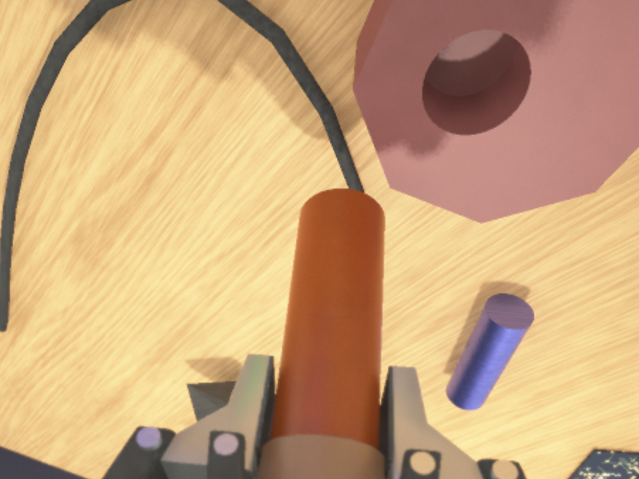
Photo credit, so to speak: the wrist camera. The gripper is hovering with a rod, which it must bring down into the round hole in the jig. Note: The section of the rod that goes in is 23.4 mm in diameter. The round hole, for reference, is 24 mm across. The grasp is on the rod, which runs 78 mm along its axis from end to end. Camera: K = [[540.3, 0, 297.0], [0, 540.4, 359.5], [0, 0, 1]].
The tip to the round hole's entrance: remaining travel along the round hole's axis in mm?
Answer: 9.0 mm
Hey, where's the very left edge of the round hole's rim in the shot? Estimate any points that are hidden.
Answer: [422, 92]
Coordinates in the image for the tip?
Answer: [342, 220]
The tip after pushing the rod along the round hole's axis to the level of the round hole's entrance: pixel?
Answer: [343, 200]
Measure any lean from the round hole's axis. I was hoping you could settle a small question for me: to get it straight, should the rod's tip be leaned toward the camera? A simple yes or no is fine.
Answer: No
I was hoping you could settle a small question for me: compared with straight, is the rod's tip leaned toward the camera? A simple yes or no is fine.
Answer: Yes
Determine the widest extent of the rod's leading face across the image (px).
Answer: 86
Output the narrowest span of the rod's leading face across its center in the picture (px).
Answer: 61
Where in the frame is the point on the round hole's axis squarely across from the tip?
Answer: [478, 106]
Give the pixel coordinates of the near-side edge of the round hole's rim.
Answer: [479, 30]
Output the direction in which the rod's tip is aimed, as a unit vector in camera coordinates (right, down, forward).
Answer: [0.10, -0.87, 0.48]
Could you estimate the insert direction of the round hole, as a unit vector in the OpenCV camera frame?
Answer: [0.10, -0.79, 0.60]
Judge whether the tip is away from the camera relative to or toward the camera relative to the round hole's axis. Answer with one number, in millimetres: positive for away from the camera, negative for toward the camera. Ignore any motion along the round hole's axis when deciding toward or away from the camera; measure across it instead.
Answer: 28.1
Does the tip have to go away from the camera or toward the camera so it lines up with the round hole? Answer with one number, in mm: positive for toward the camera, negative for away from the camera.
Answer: 28.1
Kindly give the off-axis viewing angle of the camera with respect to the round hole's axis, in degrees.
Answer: 27
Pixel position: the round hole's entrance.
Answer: [475, 86]
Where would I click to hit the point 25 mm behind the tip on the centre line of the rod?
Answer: [335, 295]
